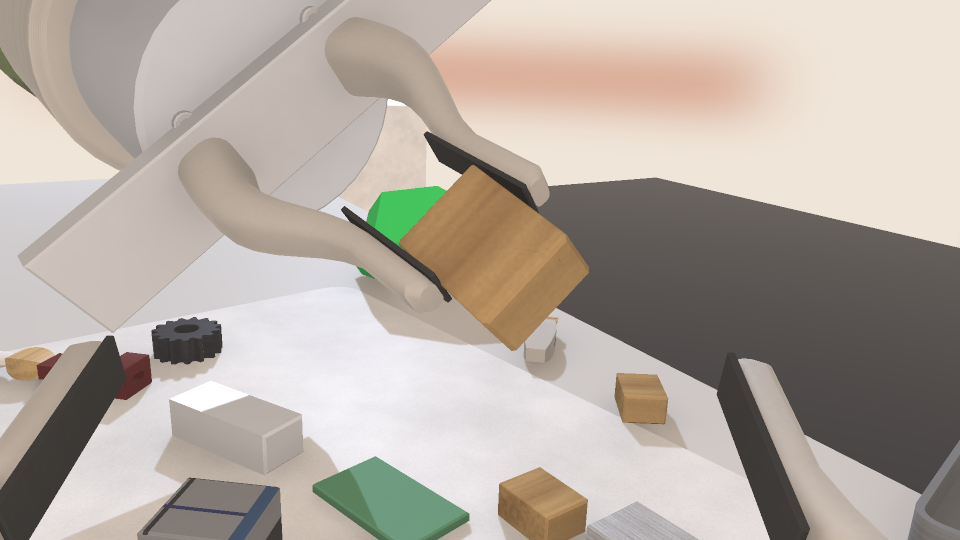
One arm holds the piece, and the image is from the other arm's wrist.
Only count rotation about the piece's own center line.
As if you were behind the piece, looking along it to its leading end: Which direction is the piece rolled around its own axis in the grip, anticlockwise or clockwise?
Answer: Clockwise
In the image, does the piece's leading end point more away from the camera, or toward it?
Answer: Toward
